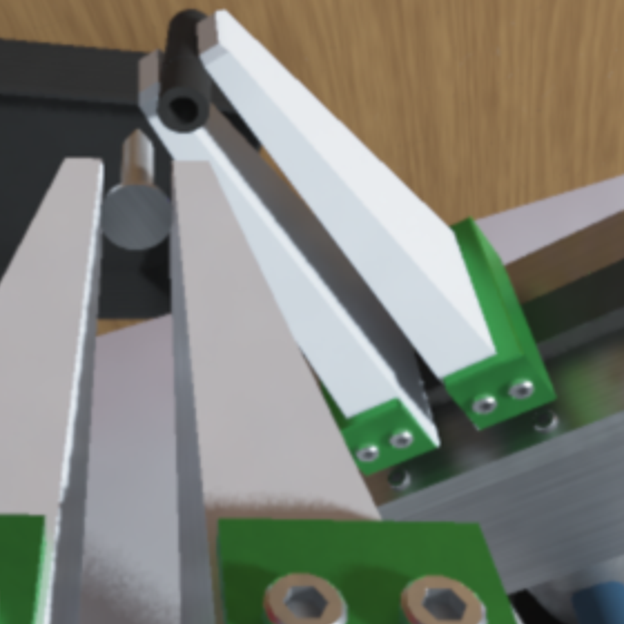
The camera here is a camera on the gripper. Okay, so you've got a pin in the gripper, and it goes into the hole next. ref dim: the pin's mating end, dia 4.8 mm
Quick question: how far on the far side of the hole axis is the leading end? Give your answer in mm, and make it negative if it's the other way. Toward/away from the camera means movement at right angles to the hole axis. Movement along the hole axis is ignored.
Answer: 4.9

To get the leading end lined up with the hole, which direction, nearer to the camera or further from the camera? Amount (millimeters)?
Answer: 4.9 mm nearer

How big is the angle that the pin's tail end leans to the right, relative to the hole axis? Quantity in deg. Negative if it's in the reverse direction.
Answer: 4

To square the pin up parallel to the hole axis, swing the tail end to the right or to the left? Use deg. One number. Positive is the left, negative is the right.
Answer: 4

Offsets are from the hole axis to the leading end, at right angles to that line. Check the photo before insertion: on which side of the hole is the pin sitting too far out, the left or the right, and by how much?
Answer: The left, 7.1 mm

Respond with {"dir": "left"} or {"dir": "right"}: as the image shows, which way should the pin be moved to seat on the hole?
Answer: {"dir": "right"}

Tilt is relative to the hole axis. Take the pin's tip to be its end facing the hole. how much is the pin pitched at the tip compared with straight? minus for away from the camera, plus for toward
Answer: -6°

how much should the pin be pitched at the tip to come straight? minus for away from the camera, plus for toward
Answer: +6°
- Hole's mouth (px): (183, 110)
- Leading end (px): (137, 130)
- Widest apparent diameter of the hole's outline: 32 px
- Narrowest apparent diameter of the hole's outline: 28 px
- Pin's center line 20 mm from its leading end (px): (136, 183)
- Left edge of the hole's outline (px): (167, 108)
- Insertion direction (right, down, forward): [0.09, -0.53, 0.84]
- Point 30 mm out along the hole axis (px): (173, 209)
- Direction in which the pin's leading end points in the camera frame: [0.01, -0.45, 0.89]

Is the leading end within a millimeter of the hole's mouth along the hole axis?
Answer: Yes
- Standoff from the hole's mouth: 0.2 mm
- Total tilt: 7°
